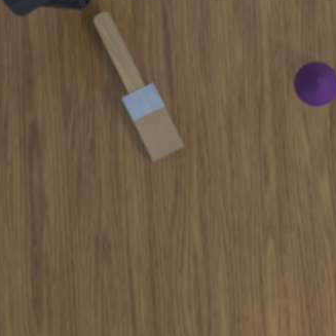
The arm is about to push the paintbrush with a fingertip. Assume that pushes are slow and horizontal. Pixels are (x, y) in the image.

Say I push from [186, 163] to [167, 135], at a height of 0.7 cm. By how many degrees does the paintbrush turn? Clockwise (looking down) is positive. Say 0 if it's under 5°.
0

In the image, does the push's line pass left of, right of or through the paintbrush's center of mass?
Through it

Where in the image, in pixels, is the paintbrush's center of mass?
[138, 93]

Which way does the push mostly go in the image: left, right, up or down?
up
